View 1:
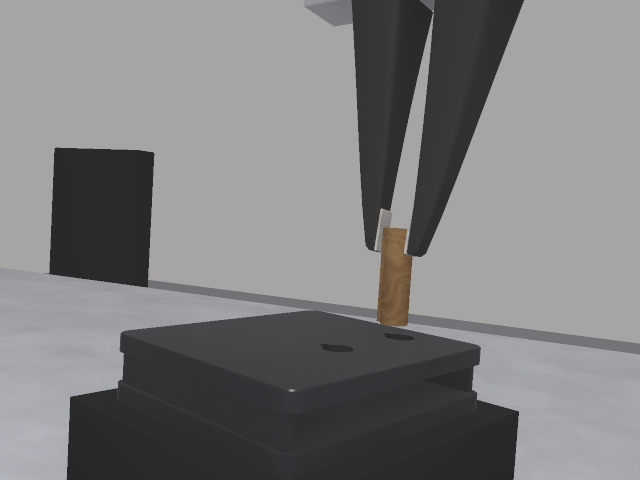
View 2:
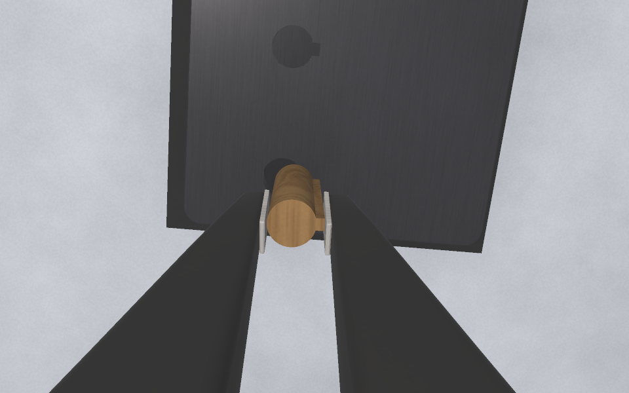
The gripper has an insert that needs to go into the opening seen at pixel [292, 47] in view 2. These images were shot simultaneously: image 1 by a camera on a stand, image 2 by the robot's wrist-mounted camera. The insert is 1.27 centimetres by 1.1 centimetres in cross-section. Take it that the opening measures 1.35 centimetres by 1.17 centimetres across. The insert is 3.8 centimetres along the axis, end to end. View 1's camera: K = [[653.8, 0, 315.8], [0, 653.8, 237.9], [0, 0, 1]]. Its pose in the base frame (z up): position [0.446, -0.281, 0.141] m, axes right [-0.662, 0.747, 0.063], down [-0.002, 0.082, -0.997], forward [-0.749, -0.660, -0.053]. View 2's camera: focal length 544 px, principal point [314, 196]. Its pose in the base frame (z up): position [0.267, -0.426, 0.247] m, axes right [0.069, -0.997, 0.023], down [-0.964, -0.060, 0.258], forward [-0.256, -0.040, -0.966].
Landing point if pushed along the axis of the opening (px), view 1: [392, 335]
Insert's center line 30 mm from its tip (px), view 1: [398, 248]

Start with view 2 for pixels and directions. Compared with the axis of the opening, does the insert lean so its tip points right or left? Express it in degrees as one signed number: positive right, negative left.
0
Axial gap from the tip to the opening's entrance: 0.0047 m
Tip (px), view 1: [393, 323]
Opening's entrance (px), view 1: [337, 348]
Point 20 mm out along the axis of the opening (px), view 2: [291, 46]

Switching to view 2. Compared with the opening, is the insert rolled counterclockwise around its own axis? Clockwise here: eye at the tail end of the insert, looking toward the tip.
Yes
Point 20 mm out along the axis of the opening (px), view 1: [341, 292]
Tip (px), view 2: [293, 183]

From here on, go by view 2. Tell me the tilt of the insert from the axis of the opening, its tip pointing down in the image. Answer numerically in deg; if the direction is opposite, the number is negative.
0

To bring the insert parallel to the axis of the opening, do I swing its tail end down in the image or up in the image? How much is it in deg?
0°
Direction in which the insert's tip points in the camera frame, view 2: [-0.02, -0.26, 0.97]
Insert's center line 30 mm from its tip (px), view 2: [292, 213]
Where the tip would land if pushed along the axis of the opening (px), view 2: [294, 179]

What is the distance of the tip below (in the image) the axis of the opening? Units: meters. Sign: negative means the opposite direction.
0.0376
